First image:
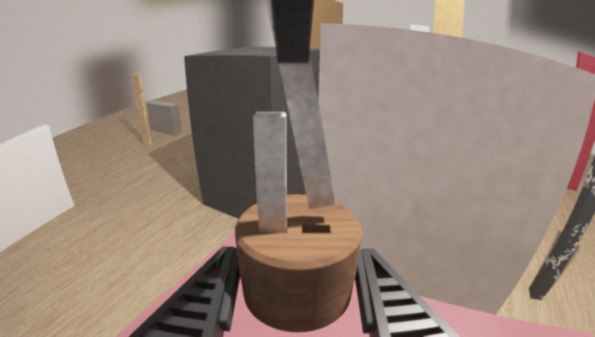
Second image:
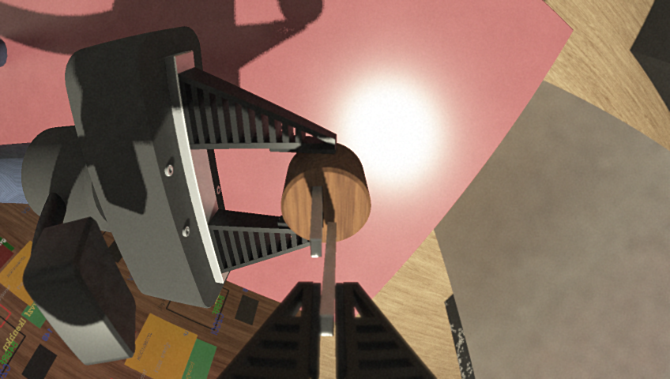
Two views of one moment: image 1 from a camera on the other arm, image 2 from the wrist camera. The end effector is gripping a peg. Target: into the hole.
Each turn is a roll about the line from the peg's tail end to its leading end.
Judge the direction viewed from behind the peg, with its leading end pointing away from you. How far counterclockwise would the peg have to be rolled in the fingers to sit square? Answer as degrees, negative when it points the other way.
0

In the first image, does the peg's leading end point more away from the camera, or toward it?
Away

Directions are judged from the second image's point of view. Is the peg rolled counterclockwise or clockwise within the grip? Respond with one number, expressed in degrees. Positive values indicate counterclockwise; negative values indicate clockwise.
0
